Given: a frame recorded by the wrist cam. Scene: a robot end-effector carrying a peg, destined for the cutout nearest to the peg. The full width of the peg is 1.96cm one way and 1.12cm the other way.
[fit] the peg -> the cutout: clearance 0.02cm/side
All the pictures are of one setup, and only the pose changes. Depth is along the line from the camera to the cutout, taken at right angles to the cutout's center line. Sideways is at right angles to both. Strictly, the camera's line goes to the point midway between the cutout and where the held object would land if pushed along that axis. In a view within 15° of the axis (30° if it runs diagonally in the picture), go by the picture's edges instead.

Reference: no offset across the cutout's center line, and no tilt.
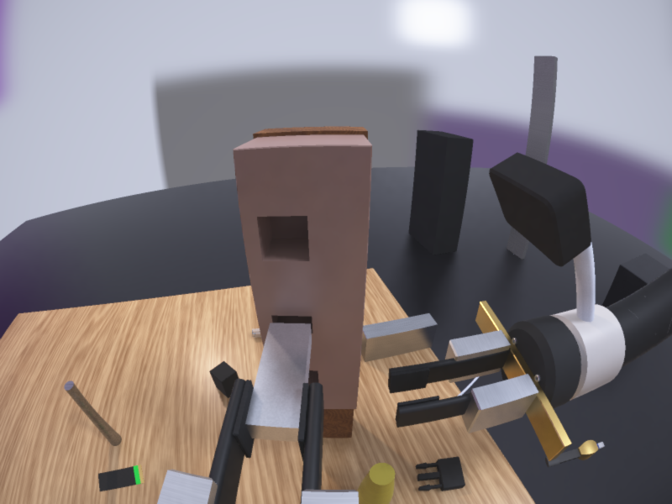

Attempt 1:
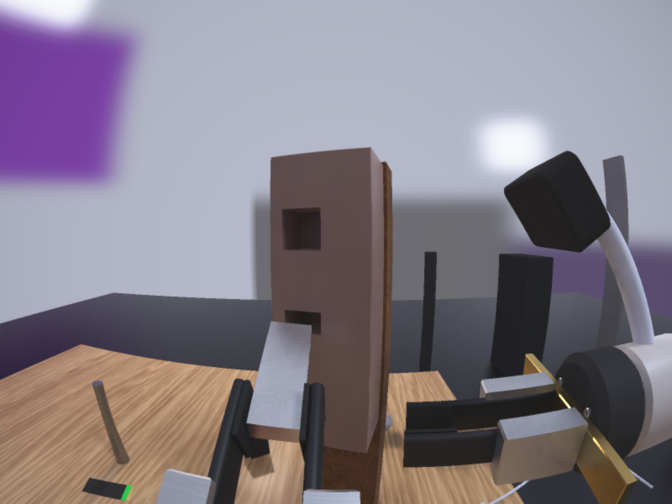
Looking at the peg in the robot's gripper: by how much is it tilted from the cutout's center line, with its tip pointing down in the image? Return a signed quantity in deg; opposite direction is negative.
-25
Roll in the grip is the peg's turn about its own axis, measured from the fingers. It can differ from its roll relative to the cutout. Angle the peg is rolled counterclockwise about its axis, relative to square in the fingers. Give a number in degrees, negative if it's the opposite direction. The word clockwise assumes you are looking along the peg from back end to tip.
-6
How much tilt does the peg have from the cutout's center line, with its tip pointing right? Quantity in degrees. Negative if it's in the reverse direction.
-15
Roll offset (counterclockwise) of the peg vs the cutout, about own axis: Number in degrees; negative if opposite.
-10
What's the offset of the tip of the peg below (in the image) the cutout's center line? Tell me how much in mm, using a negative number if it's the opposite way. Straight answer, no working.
2.6
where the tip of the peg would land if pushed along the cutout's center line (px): (299, 326)

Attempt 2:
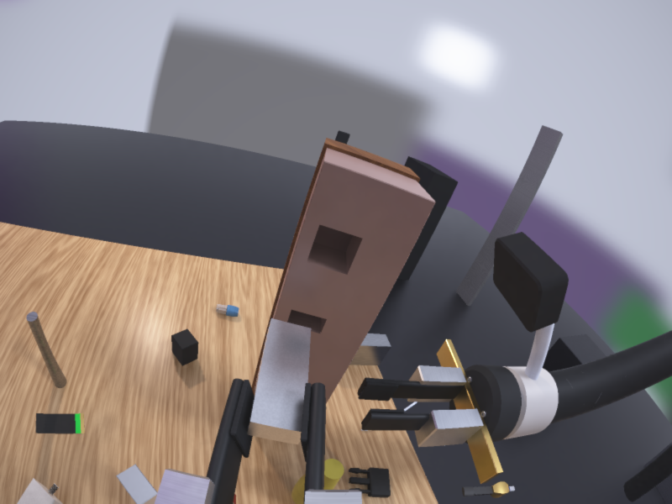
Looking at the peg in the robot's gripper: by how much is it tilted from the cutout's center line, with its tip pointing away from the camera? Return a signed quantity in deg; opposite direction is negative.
0
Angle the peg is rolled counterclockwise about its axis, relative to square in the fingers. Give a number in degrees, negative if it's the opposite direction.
-19
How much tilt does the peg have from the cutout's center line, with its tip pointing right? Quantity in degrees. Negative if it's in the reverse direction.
-1
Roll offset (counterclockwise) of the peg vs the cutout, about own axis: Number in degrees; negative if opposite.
0
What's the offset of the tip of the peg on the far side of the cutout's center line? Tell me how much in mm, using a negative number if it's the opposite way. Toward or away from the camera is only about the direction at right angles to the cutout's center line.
-8.5
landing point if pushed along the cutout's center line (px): (293, 307)

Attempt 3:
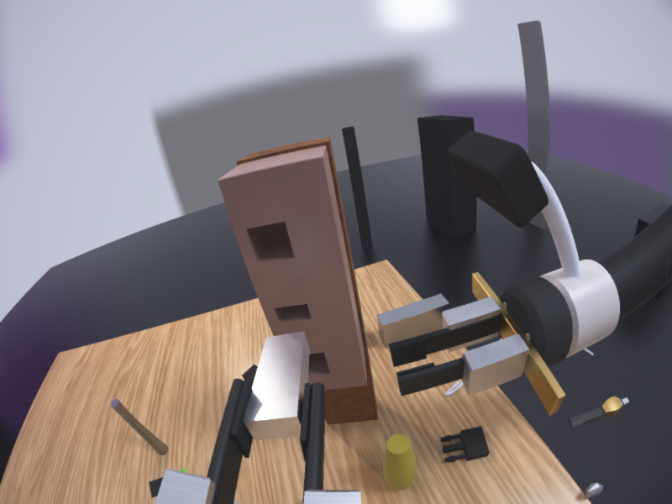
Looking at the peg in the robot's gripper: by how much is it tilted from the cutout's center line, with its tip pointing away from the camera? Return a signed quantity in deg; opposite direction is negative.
11
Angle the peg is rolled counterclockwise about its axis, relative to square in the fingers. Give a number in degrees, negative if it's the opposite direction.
11
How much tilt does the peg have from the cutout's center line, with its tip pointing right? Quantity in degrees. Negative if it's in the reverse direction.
0
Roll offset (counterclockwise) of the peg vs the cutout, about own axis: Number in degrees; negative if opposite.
1
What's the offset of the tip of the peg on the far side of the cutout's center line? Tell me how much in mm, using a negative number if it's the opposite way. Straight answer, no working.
-6.5
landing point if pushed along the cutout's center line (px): (294, 305)

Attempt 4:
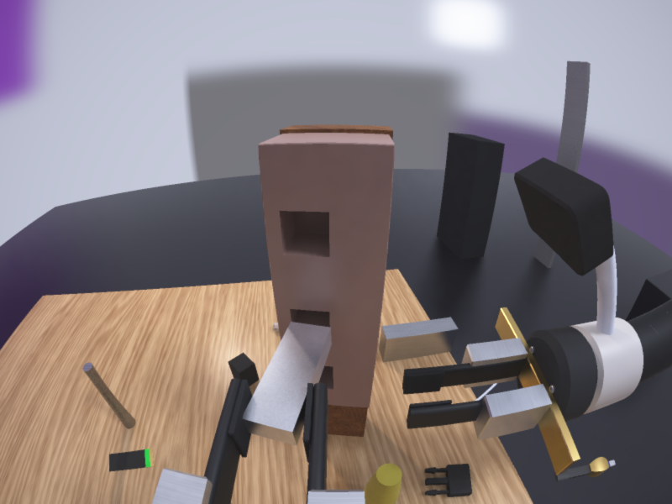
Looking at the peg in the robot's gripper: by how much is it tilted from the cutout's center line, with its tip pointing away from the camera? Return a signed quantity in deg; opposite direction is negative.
-2
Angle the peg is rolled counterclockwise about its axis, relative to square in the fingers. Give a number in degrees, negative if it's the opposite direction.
2
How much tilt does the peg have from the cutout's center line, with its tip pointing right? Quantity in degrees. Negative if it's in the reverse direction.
6
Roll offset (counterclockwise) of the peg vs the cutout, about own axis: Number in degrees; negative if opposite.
2
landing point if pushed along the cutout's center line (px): (314, 320)

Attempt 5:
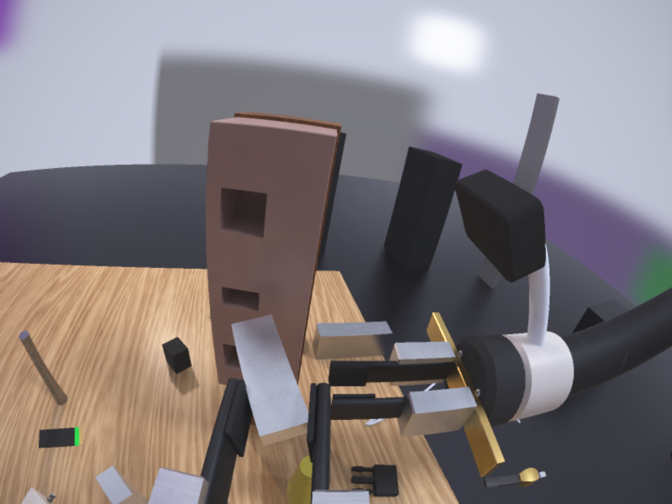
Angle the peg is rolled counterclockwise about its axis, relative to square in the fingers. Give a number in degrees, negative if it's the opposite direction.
-2
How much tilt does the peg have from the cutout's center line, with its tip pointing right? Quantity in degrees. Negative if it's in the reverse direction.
-24
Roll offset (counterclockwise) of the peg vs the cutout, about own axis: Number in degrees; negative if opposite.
10
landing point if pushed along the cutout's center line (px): (259, 306)
